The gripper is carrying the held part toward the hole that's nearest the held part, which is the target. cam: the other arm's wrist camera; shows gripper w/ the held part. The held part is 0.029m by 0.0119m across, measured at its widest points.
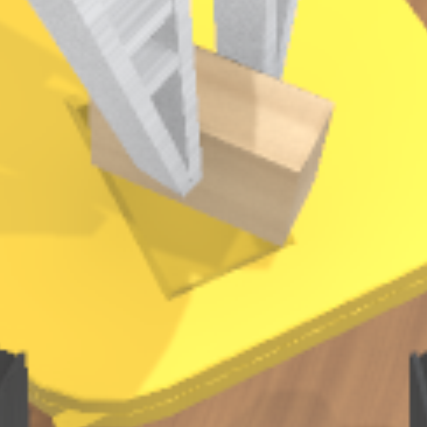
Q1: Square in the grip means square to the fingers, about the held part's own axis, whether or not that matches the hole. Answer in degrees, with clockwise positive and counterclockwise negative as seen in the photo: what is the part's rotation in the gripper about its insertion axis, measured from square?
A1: -12°

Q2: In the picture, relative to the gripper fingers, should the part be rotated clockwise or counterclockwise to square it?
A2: It should be rotated clockwise.

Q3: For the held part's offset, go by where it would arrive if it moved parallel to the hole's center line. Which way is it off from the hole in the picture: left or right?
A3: Right

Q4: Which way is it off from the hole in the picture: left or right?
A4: Right

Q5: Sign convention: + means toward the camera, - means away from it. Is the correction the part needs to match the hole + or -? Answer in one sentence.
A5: The correction is -.

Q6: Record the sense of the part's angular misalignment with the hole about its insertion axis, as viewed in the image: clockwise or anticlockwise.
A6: anticlockwise

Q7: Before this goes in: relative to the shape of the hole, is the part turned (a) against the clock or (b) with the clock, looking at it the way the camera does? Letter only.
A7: a

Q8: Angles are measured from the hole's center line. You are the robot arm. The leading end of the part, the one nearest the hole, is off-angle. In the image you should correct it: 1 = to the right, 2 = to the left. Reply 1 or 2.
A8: 1

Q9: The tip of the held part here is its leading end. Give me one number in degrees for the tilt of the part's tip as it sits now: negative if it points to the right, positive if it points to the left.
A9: +4°
